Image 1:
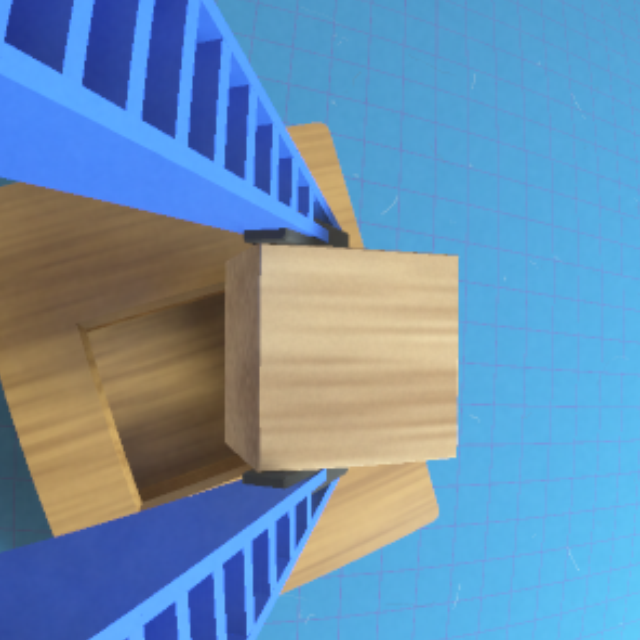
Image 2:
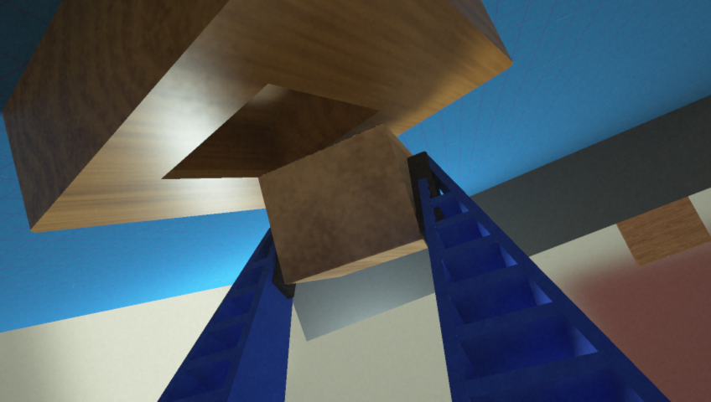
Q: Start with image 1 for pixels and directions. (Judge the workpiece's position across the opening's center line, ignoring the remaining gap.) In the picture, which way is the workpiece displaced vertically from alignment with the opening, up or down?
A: Up
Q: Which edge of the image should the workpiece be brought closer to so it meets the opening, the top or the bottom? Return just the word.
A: bottom
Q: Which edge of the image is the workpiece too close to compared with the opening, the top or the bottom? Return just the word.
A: top
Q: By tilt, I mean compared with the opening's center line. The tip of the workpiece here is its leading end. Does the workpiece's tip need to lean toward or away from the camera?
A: It needs to lean toward the camera.
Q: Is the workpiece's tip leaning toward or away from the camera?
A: It's leaning away from the camera.
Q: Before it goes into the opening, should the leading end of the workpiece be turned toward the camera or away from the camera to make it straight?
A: toward
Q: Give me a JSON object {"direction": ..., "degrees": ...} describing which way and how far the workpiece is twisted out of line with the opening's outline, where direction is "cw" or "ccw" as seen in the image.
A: {"direction": "cw", "degrees": 17}
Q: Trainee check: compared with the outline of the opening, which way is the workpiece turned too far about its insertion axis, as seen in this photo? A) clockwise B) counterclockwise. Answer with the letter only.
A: A
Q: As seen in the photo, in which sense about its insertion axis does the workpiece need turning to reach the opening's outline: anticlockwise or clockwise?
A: anticlockwise
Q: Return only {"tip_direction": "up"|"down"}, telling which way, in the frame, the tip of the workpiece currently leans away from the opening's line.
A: {"tip_direction": "up"}
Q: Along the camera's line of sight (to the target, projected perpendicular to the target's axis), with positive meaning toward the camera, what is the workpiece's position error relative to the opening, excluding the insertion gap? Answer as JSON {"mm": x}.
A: {"mm": -28.1}
